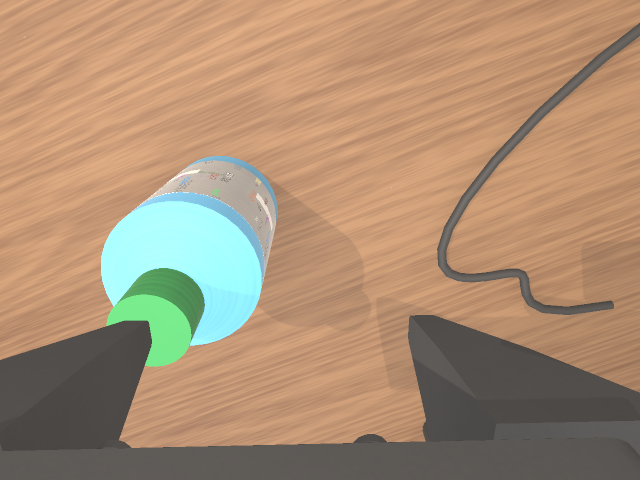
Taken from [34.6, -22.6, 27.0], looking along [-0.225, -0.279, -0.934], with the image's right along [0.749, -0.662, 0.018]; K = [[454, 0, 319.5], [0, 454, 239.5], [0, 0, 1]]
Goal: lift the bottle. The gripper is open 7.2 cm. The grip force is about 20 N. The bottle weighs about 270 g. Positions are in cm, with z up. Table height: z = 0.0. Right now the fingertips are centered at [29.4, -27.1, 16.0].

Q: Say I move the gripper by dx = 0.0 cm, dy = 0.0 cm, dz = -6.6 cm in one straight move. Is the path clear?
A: No.

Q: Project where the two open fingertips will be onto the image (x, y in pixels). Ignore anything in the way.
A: [203, 244] and [377, 241]

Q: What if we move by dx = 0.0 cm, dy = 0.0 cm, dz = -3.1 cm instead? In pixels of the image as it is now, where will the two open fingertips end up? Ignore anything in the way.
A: [180, 282] and [390, 278]

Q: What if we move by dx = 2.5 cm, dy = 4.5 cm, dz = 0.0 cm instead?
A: [77, 151] and [378, 146]

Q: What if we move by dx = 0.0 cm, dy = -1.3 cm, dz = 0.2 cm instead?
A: [183, 364] and [437, 359]
